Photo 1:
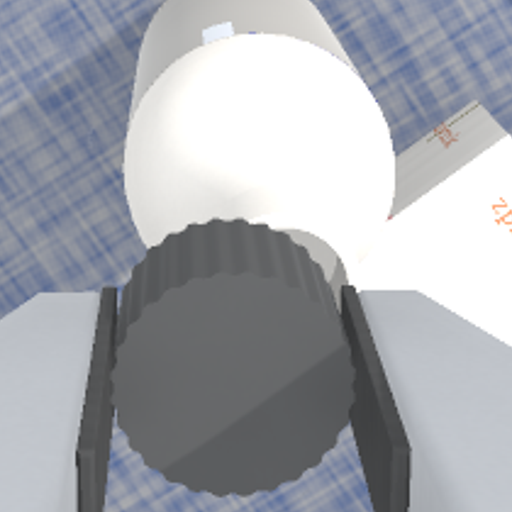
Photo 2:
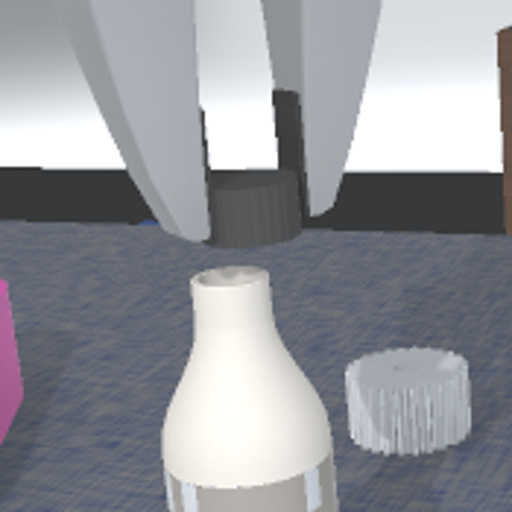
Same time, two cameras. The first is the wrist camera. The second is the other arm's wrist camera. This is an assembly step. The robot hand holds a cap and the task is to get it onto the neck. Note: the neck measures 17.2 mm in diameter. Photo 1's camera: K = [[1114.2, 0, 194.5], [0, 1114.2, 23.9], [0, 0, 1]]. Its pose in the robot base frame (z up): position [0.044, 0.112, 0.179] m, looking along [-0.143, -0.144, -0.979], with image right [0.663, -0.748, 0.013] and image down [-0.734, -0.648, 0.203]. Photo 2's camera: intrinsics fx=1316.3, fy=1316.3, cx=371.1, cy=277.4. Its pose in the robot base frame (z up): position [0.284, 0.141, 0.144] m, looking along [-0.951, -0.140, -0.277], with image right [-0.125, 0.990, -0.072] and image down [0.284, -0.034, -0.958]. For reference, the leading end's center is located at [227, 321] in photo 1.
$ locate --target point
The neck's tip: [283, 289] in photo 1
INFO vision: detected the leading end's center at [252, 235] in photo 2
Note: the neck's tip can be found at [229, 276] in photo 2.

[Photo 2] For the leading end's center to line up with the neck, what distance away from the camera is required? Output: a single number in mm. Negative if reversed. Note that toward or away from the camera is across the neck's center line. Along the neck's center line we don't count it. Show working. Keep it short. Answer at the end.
Photo 2: leading end at [252, 235], neck at [229, 276]
Photo 1: leading end at [227, 321], neck at [283, 289]
Let g be the gap along the axis, d the offset away from photo 2's camera, and s the offset to the right in photo 2
s ≈ 5.9 mm
In photo 2 it looks 8.5 mm out along the axis: 0.96 g + 0.27 d = 8.5
In photo 1 it looks -6.2 mm across the axis (right is positive): -0.63 d - 0.77 s = -6.2
Solving: g = 8.1 mm, d = 2.6 mm
=> -2.6
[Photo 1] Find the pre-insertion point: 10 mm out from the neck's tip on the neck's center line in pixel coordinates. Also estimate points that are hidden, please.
[292, 333]
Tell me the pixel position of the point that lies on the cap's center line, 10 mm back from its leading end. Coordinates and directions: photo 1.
[231, 371]
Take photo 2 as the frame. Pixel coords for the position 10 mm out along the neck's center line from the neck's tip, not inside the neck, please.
[224, 232]
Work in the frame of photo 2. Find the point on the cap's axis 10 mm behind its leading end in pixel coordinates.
[247, 191]
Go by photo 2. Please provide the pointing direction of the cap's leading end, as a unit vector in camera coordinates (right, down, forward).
[0.07, 0.96, 0.28]
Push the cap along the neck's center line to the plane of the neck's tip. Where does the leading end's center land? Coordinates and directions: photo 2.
[255, 270]
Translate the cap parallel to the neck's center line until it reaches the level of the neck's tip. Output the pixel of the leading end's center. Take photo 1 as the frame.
[223, 286]
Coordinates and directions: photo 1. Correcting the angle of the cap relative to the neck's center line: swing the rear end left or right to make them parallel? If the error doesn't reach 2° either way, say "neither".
neither
